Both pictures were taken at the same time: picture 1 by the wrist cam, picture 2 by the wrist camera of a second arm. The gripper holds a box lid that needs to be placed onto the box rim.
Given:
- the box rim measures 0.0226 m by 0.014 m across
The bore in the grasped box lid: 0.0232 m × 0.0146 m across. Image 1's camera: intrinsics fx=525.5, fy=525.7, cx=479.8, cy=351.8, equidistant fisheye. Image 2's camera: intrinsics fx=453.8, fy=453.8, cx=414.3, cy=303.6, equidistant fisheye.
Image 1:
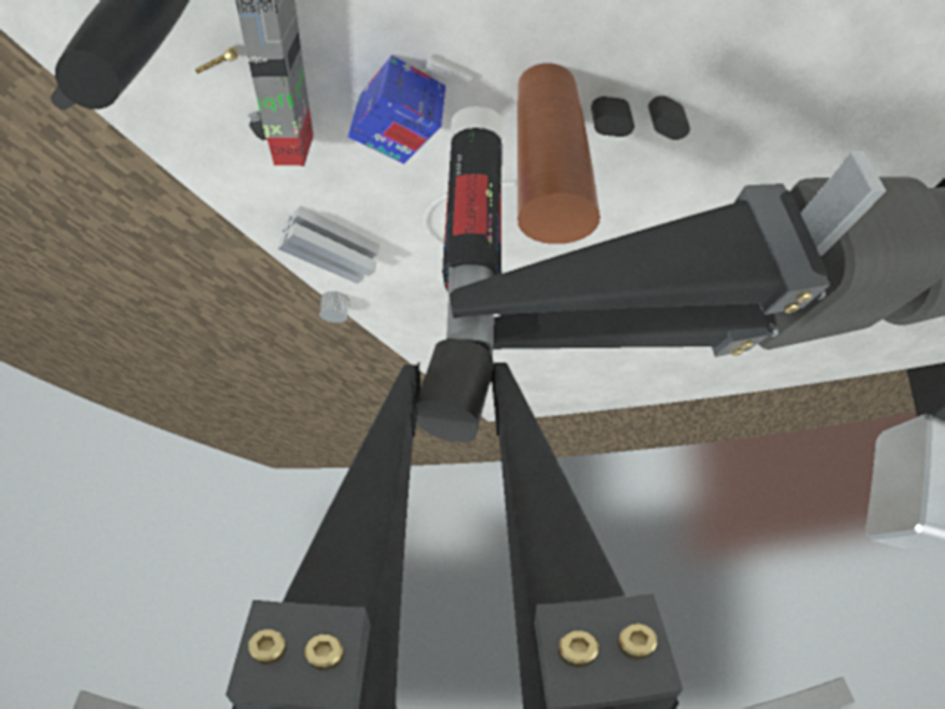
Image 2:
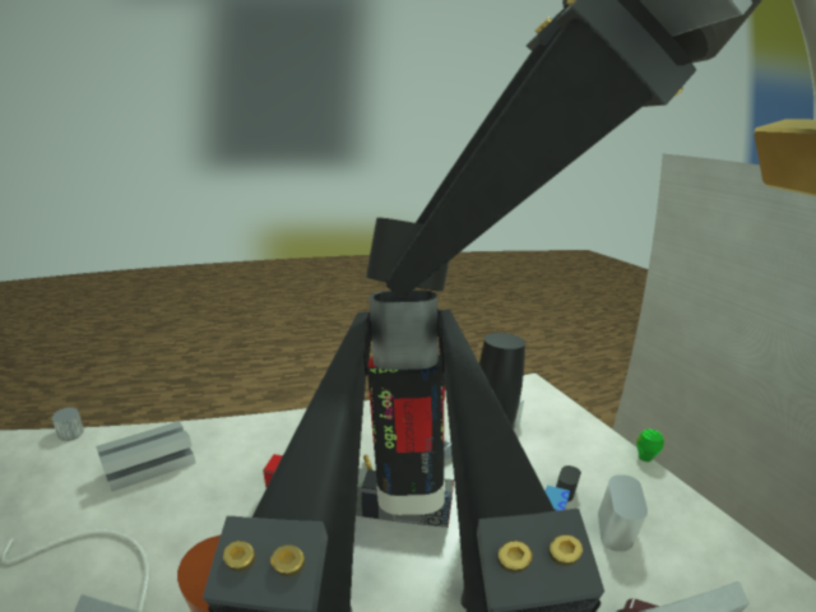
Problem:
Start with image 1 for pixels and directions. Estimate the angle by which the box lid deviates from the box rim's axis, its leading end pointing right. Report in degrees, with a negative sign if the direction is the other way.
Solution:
12.6

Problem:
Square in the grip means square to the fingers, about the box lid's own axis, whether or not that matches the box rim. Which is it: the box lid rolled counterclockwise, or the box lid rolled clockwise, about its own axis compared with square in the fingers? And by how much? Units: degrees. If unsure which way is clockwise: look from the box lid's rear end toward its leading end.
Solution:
Clockwise, 2.0°

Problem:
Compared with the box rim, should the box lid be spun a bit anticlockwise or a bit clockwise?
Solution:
anticlockwise

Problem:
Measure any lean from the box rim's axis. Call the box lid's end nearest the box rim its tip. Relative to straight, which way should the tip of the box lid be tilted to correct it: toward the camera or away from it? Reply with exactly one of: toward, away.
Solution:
toward

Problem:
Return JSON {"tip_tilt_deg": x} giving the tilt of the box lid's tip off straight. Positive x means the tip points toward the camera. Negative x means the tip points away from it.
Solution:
{"tip_tilt_deg": -11.6}
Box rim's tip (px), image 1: [469, 352]
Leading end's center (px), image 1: [463, 363]
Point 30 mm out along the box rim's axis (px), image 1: [466, 451]
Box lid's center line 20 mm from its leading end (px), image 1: [446, 422]
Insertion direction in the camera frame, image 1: [0.02, -0.94, 0.33]
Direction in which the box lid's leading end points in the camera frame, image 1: [0.23, -0.83, 0.51]
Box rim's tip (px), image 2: [403, 296]
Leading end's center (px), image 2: [404, 284]
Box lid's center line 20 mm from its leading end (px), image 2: [415, 225]
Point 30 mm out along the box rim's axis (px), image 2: [399, 206]
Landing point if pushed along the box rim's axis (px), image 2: [405, 294]
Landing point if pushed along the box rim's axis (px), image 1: [464, 351]

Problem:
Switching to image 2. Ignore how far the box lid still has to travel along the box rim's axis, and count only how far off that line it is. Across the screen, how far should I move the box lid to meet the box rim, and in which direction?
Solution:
0.7 mm to the left
